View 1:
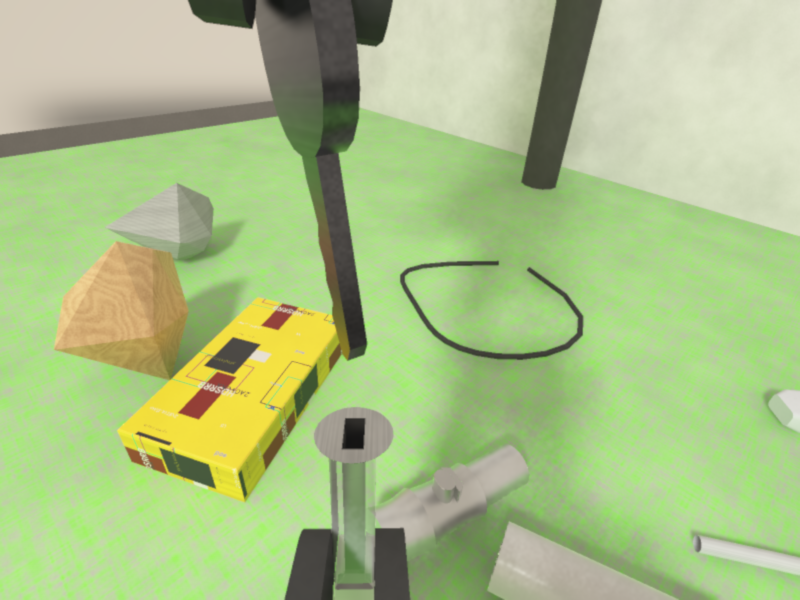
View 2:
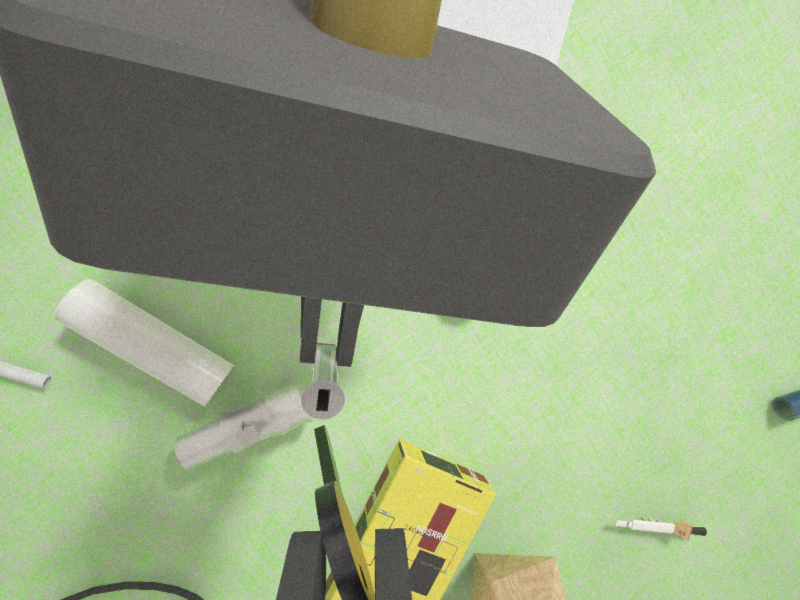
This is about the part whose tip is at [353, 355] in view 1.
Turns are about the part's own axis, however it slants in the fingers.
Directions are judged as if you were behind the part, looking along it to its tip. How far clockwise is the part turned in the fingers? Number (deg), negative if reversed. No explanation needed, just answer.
-16.8
